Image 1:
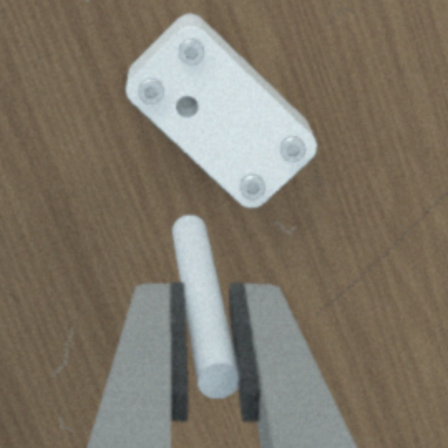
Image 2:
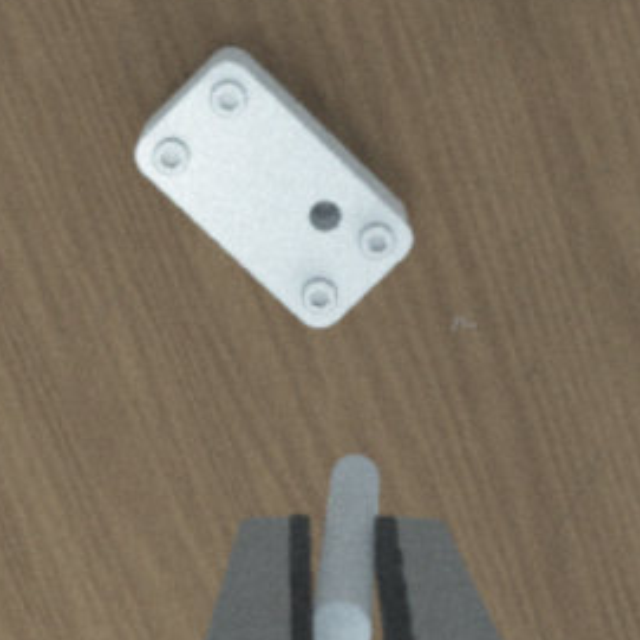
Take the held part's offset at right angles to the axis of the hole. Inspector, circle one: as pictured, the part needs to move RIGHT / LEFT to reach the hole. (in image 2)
Left
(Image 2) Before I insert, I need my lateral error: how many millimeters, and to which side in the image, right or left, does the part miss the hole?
1 mm, right
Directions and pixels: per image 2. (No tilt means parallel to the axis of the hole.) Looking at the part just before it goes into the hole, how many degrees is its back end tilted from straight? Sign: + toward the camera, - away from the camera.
+6°
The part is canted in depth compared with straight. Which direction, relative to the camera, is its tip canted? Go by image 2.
Away from the camera
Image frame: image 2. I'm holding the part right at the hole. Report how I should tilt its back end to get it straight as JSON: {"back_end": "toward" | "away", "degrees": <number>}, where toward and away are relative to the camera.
{"back_end": "away", "degrees": 6}
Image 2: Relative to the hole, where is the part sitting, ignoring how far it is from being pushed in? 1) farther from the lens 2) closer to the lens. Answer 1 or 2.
1
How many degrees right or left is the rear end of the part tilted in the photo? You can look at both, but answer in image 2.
4° left.
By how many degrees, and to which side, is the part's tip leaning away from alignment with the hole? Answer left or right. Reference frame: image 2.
4 degrees, right
